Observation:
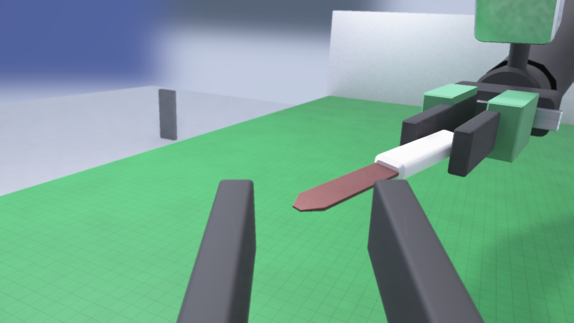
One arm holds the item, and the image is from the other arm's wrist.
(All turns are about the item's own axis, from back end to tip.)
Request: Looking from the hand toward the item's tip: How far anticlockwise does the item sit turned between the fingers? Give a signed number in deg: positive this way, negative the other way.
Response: 7

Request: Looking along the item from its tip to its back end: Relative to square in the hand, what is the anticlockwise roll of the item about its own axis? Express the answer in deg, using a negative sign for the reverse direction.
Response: -7

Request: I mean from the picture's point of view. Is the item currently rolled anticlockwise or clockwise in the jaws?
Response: Clockwise

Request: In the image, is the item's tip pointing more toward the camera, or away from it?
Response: Toward
